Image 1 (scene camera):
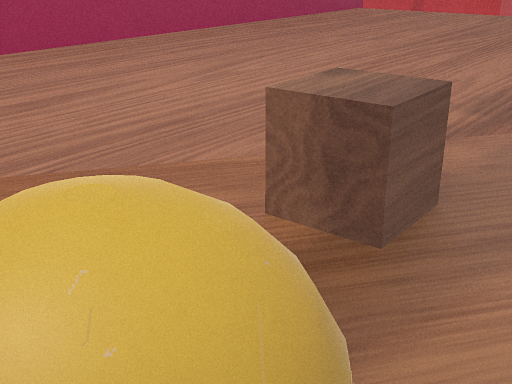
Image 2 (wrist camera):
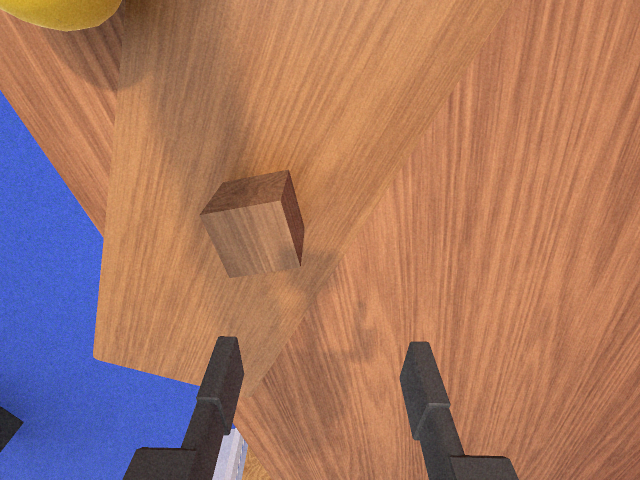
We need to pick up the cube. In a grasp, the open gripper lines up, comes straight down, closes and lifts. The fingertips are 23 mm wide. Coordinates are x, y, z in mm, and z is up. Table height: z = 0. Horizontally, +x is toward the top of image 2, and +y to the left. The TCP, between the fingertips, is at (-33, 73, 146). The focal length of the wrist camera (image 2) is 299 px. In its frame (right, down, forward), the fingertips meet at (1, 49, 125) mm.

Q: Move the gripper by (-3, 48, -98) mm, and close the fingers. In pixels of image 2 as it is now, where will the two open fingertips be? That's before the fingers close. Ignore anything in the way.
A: (205, 234) and (302, 237)

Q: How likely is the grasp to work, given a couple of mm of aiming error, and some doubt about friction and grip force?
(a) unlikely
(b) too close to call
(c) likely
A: c
